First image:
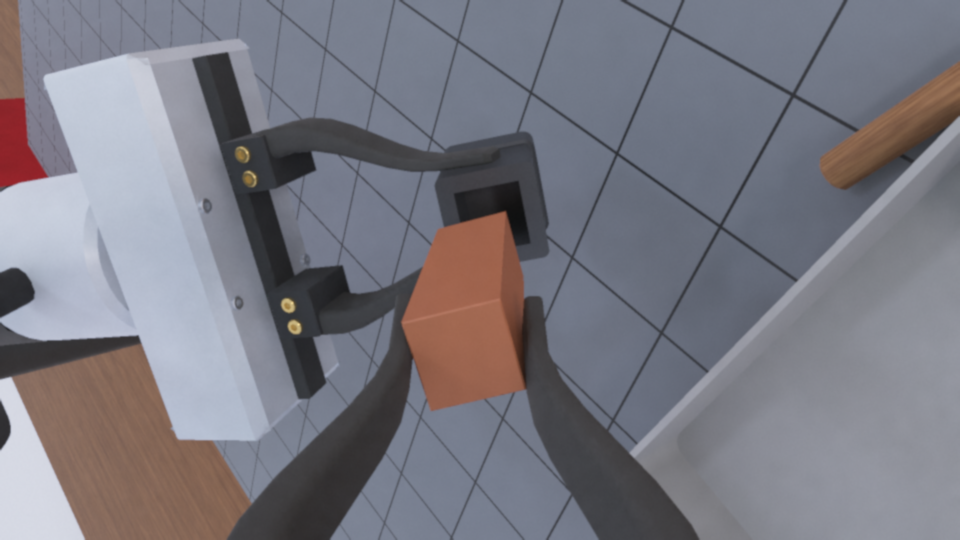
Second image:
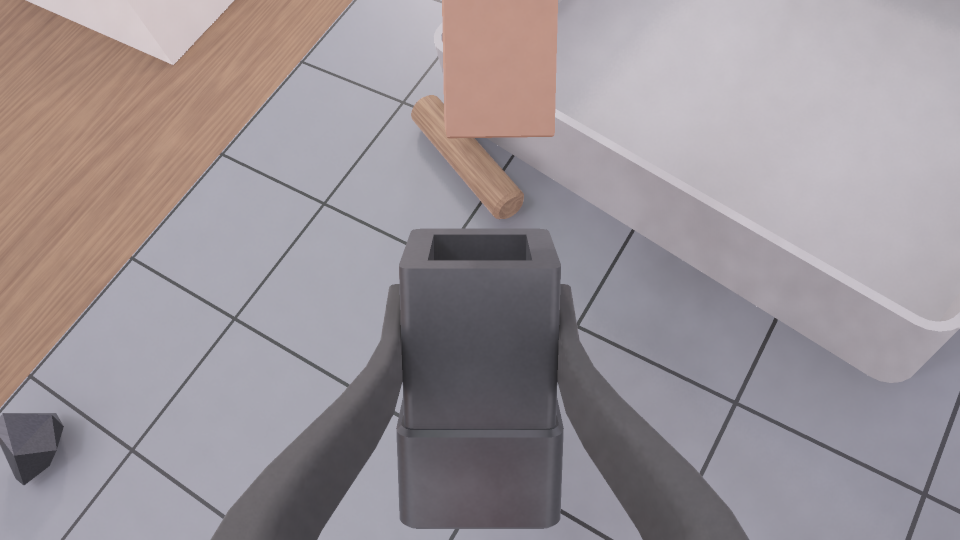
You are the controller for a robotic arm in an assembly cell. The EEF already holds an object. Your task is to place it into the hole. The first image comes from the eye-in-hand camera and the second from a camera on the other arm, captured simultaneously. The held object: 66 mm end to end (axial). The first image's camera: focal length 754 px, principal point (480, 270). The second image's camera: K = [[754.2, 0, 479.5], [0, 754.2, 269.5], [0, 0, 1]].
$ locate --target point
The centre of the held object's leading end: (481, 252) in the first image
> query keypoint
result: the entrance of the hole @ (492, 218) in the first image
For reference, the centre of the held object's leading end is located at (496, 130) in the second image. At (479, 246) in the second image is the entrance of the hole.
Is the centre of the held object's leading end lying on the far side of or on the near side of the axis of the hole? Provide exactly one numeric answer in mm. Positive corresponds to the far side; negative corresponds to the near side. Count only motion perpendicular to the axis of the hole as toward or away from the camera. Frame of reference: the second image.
-3.2
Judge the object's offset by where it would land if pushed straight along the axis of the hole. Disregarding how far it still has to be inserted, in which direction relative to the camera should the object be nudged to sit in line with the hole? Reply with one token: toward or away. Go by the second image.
away
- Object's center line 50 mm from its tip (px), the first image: (469, 324)
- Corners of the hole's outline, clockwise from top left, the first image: (453, 193), (518, 180), (530, 243), (467, 255)
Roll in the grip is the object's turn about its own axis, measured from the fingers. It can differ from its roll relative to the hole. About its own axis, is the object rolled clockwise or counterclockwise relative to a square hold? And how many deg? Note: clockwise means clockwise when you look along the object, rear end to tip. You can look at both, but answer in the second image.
Counterclockwise, 16.7°
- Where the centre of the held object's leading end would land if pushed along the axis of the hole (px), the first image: (483, 230)
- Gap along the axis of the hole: 22.6 mm
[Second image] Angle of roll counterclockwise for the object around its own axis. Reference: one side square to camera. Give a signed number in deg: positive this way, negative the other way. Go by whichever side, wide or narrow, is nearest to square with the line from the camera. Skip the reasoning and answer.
5.0
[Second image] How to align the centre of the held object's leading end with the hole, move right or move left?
Left
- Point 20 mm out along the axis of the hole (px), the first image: (491, 237)
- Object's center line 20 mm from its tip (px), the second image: (496, 13)
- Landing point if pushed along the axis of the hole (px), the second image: (495, 251)
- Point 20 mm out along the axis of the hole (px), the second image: (479, 142)
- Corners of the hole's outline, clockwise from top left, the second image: (433, 234), (526, 234), (532, 260), (427, 260)
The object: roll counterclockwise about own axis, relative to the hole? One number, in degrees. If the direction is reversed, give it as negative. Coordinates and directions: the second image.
3.8
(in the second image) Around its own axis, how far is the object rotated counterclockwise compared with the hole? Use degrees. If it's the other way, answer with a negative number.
3.8
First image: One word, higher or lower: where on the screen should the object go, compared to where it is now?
higher
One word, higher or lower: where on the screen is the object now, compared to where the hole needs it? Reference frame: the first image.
lower
